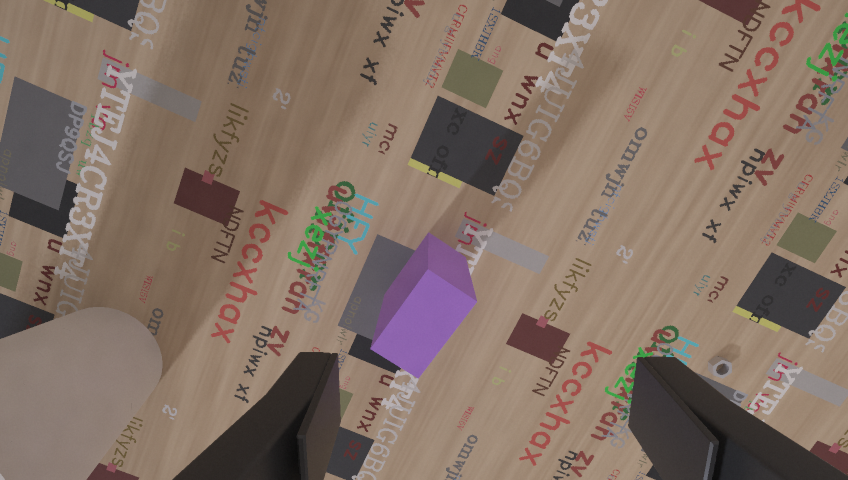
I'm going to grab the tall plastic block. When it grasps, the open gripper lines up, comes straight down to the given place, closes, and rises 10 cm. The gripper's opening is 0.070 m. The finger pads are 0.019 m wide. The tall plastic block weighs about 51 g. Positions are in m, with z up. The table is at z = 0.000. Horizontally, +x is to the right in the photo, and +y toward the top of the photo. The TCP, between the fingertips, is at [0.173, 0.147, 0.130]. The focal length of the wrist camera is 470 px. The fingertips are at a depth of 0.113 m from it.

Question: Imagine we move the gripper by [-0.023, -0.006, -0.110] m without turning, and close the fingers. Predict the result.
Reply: It's held firmly, and lifts cleanly.

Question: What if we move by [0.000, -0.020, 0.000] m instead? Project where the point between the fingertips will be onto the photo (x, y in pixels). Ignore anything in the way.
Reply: [482, 460]

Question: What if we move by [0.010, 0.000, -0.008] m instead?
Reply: [522, 372]

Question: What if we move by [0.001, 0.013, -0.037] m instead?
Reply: [474, 287]

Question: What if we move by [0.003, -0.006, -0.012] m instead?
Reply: [489, 383]
